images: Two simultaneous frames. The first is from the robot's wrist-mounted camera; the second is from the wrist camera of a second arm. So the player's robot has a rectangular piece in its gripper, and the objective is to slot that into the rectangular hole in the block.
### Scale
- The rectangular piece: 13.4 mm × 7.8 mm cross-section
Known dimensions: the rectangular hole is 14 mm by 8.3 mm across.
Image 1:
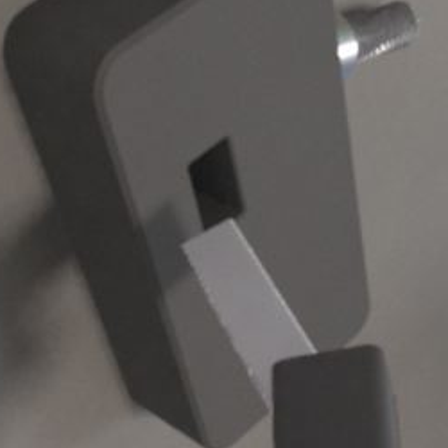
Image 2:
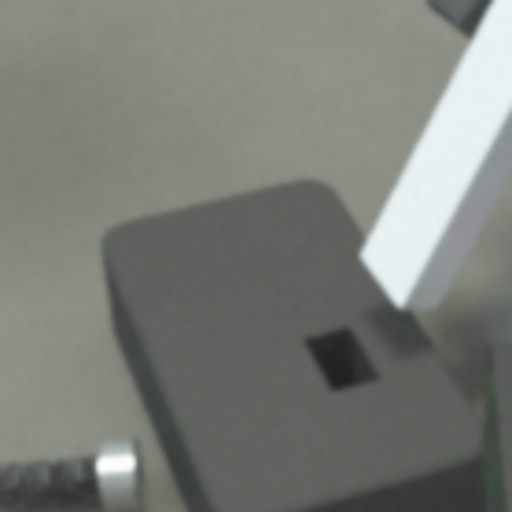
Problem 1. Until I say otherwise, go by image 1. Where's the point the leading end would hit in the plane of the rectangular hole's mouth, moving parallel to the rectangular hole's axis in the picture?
[168, 238]

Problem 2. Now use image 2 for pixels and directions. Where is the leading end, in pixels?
[398, 281]

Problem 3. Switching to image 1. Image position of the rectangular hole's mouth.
[218, 190]

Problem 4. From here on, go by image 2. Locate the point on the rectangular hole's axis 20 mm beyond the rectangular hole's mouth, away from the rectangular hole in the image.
[338, 263]

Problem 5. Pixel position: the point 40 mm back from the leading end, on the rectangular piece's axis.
[507, 80]

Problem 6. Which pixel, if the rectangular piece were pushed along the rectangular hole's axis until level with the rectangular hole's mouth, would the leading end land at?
[399, 335]

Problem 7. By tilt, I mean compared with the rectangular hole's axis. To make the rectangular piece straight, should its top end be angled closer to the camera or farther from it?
It should be angled closer to the camera.

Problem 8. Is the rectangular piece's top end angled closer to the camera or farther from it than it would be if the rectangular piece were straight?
It's angled farther from the camera.

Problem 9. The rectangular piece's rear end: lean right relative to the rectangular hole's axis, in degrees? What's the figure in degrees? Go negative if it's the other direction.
25

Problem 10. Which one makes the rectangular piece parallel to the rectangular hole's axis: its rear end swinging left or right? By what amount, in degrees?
left, 25°

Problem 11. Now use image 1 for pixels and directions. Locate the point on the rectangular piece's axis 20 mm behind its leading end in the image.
[270, 348]

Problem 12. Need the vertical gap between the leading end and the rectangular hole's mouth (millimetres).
11.7 mm

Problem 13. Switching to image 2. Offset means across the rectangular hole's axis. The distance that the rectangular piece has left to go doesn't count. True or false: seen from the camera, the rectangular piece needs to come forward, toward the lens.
True

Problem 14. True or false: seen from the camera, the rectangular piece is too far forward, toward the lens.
False

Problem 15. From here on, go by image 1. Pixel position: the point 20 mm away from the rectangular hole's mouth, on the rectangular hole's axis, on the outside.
[316, 237]

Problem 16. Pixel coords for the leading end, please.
[223, 267]

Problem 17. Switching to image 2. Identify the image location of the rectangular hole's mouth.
[341, 357]

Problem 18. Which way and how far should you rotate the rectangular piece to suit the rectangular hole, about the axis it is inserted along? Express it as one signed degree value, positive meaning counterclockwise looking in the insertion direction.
-8°

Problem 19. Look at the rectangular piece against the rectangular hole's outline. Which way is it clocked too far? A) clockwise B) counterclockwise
B

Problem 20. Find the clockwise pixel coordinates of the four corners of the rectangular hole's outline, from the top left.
[303, 337], [350, 324], [381, 377], [332, 391]

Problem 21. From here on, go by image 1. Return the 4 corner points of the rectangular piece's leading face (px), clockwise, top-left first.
[181, 245], [231, 217], [263, 288], [216, 313]

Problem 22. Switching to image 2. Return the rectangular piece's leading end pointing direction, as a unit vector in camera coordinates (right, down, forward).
[-0.39, 0.79, 0.47]

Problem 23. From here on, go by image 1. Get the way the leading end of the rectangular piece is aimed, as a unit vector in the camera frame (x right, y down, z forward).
[-0.31, -0.67, 0.68]

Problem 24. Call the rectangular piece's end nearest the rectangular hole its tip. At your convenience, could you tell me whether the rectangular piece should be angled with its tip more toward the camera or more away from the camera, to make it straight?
Toward

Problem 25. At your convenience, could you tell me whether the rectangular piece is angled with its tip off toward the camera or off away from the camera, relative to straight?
Away
